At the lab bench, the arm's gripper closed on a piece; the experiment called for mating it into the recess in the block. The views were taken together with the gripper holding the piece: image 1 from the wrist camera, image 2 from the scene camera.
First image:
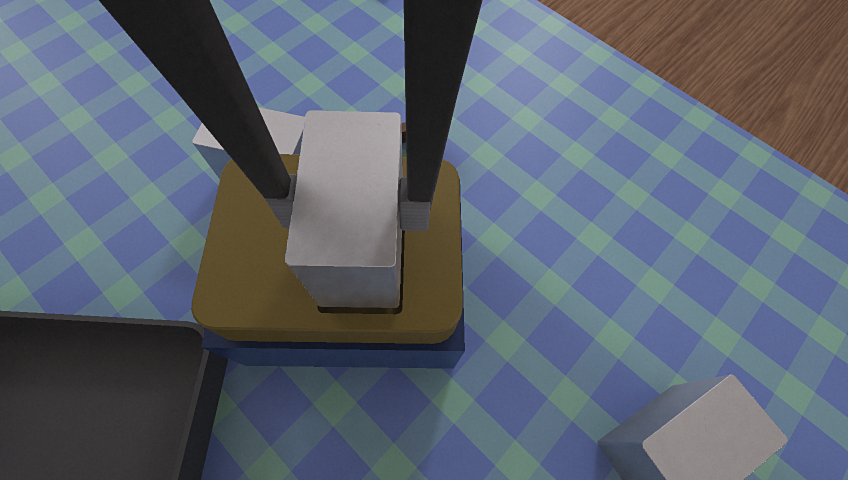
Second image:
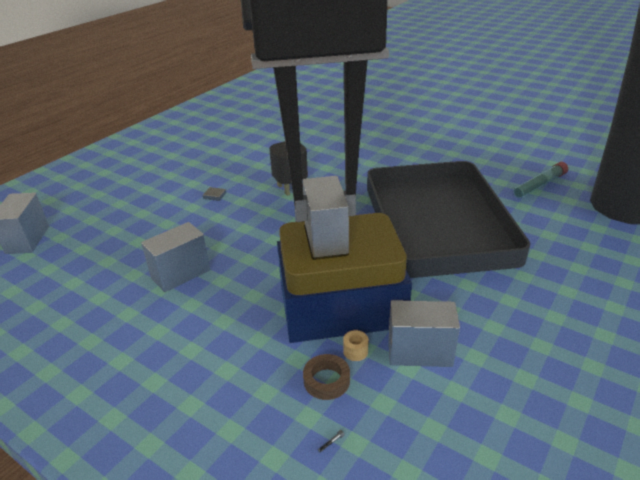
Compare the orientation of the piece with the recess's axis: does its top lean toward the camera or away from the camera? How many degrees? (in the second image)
Away, 1°
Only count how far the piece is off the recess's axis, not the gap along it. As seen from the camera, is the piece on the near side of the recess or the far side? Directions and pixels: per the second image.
near
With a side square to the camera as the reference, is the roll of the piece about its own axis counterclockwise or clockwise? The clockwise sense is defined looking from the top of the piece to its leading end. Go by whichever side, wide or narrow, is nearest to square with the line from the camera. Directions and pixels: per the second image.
Counterclockwise
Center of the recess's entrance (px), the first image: (364, 246)
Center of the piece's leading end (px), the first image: (362, 241)
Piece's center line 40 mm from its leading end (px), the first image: (348, 187)
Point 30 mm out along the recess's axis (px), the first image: (355, 209)
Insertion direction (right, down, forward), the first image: [-0.03, 0.41, 0.91]
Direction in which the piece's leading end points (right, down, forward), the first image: [-0.03, 0.39, 0.92]
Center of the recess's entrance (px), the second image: (325, 239)
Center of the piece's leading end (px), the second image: (326, 237)
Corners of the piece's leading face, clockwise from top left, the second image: (305, 223), (338, 219), (349, 253), (313, 257)
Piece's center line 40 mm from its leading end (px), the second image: (324, 195)
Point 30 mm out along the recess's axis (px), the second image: (324, 208)
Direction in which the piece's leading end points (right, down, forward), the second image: [0.03, 0.81, 0.58]
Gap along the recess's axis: 2.4 mm
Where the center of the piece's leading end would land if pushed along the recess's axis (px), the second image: (326, 240)
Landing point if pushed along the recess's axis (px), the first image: (363, 244)
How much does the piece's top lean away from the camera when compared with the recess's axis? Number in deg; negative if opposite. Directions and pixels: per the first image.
-1
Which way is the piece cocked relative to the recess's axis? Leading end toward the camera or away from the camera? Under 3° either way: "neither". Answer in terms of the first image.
neither
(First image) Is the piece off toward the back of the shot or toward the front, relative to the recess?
Toward the back
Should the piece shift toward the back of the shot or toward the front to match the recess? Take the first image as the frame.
Toward the front
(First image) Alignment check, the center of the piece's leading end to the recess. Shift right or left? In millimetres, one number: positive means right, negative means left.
0.1
